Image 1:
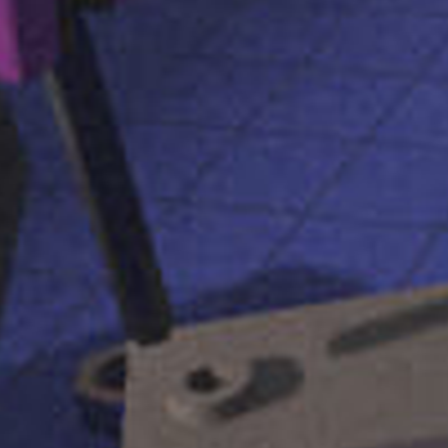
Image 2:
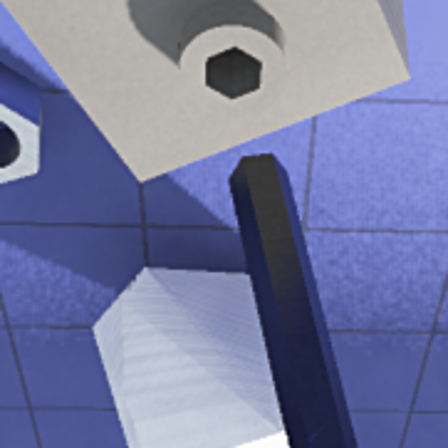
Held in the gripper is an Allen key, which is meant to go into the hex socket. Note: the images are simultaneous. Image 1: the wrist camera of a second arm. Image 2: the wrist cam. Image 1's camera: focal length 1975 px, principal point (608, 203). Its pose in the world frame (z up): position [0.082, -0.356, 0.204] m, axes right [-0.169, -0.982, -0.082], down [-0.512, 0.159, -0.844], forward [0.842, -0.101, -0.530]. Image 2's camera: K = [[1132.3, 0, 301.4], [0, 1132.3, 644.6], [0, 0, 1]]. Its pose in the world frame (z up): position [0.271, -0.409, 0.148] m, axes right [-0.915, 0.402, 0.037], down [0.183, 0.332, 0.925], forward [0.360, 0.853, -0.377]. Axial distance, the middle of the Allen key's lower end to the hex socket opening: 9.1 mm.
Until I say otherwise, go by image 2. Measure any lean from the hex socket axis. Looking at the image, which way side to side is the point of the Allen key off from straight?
Left
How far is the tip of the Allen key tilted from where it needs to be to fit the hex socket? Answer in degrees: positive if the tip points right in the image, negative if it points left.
-9°
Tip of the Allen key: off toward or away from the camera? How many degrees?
Away, 3°
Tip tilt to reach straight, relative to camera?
3° toward the camera.
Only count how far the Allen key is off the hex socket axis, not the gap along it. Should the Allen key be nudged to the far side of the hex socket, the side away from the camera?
No
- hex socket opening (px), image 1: (207, 378)
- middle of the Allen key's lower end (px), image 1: (152, 332)
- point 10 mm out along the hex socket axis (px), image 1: (194, 320)
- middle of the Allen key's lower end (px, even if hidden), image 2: (257, 173)
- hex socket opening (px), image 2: (233, 73)
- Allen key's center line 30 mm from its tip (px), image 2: (308, 385)
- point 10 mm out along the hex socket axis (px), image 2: (234, 141)
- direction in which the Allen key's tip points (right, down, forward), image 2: [-0.19, -0.89, 0.42]
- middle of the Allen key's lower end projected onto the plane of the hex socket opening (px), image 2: (255, 112)
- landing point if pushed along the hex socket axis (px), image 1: (165, 385)
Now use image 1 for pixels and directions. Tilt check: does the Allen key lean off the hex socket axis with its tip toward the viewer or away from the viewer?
away
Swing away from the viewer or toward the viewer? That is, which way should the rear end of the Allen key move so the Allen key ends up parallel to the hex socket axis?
away
